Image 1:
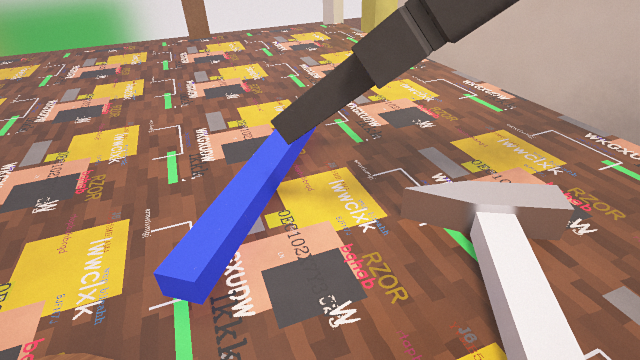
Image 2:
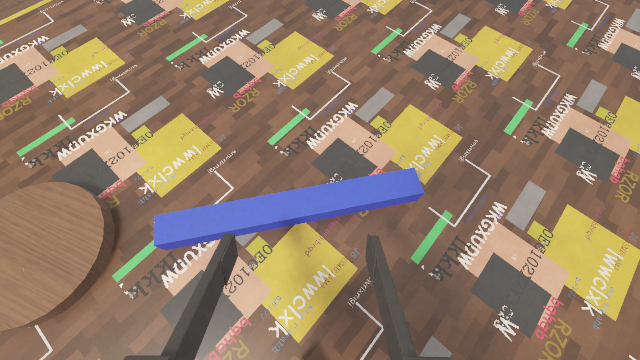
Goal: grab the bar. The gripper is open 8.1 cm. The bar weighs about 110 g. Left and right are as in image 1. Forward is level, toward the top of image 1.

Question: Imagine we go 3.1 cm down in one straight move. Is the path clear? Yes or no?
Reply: Yes
